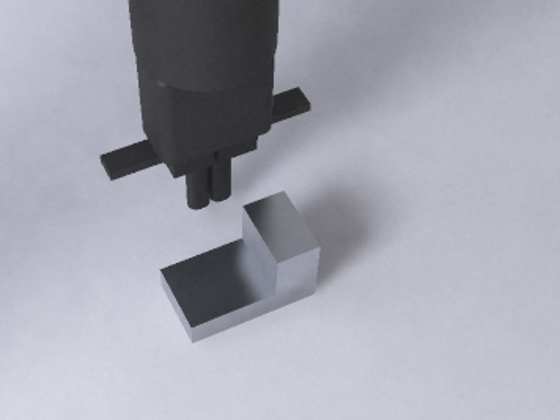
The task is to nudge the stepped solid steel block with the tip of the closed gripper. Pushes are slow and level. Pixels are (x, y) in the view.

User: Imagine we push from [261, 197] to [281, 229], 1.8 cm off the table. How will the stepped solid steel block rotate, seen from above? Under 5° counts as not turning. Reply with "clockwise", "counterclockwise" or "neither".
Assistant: clockwise
